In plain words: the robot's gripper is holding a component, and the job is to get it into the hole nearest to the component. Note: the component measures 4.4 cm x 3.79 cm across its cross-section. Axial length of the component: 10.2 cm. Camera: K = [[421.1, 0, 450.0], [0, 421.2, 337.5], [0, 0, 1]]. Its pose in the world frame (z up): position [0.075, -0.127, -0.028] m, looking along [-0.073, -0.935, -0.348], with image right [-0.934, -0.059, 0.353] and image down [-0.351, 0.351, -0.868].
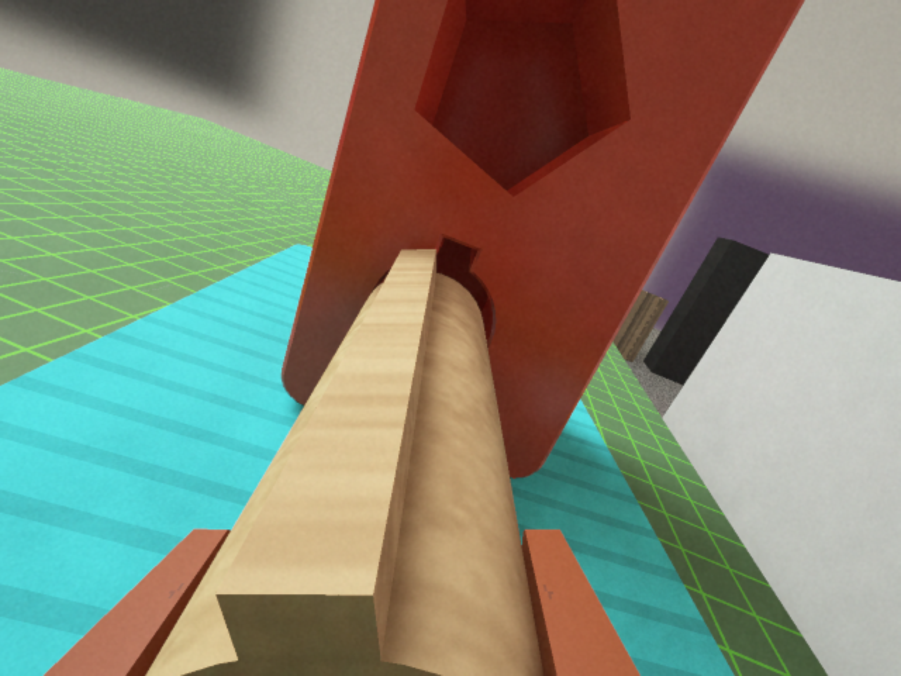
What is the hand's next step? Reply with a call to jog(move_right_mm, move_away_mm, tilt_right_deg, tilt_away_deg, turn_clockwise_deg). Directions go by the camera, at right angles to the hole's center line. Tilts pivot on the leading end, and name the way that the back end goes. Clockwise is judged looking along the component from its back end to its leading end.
jog(1.7, -2.3, -4, -2, 21)
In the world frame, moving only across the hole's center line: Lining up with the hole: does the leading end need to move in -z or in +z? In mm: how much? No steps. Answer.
+z, 2 mm
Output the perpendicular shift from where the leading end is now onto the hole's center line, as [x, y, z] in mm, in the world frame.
[-1.6, 0.0, 2.3]
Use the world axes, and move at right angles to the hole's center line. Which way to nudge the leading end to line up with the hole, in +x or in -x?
-x
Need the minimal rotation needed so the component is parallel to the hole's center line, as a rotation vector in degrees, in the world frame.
[2, 0, -4]
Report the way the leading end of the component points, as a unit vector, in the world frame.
[0.07, -1.00, 0.03]
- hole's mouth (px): (431, 320)
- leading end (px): (421, 330)
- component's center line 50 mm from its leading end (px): (404, 428)
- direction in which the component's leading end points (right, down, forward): [0.01, -0.40, 0.92]
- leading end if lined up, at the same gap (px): (429, 326)
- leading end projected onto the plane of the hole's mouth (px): (423, 325)
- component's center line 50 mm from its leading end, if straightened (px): (390, 416)
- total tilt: 4.4 degrees
